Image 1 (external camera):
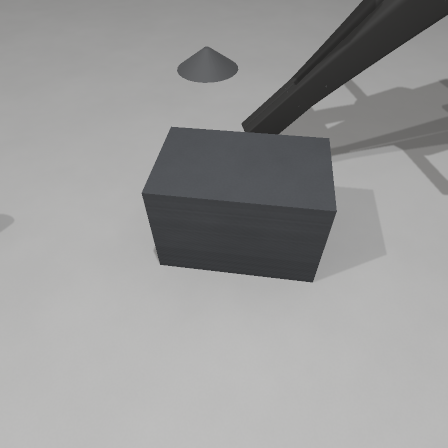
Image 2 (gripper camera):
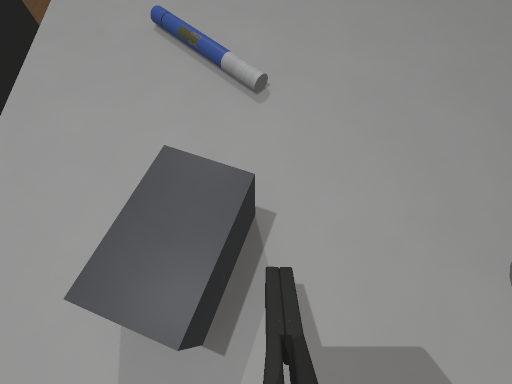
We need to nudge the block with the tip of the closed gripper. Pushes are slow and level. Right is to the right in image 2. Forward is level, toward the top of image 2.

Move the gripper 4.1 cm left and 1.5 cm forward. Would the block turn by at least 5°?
No.

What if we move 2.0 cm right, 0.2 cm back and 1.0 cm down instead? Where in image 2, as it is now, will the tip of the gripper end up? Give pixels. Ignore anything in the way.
[317, 288]

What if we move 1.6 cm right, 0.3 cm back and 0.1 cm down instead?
[312, 286]

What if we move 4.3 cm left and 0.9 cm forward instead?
[189, 261]

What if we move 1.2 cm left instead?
[253, 280]

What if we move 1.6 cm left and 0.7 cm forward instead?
[245, 264]
